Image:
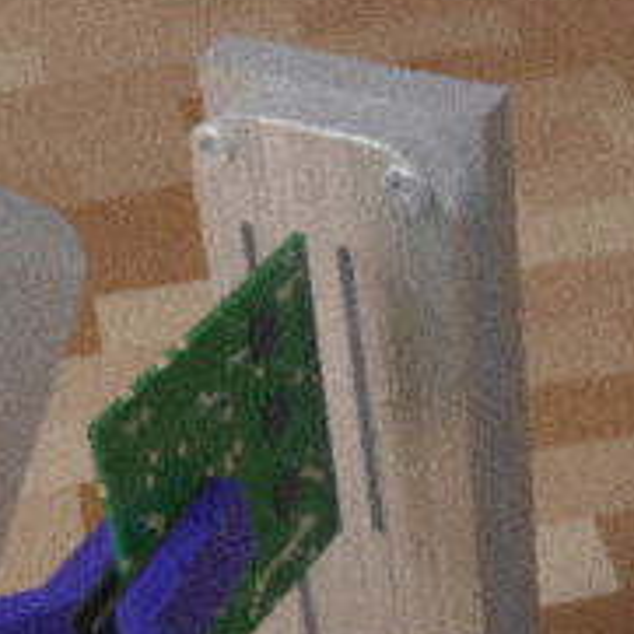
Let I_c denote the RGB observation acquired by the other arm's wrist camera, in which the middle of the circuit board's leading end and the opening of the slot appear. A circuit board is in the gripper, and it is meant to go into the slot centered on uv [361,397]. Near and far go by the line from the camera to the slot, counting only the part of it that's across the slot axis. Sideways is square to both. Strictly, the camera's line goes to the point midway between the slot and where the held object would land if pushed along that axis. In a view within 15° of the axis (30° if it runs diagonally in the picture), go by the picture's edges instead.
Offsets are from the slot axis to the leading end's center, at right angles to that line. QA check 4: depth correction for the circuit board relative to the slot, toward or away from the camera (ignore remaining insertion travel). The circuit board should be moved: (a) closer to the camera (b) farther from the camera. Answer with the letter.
b
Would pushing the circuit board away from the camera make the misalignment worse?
No
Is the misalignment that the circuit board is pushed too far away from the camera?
No
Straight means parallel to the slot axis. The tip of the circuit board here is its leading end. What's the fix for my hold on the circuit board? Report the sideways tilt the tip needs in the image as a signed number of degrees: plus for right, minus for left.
-2°
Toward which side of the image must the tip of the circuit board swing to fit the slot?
Left
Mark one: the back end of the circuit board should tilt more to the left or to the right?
right
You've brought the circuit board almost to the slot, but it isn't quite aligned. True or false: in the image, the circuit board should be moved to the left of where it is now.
False
